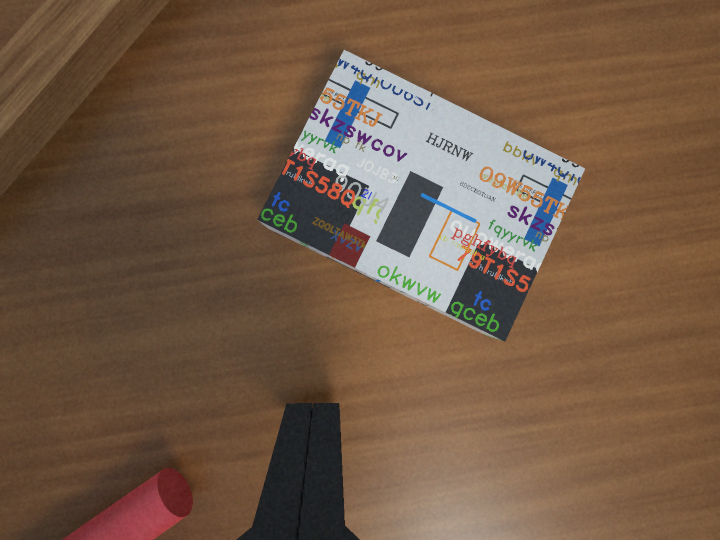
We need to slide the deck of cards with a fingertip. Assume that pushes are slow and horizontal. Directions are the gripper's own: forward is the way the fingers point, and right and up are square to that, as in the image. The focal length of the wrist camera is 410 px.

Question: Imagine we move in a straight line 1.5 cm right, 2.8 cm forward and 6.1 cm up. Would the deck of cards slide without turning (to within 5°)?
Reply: No.

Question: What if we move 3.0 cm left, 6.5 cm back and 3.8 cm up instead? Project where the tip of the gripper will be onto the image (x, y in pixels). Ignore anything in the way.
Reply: [51, 530]

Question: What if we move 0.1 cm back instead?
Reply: [313, 419]

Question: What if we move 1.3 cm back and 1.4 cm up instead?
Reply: [308, 408]

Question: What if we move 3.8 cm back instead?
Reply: [300, 531]
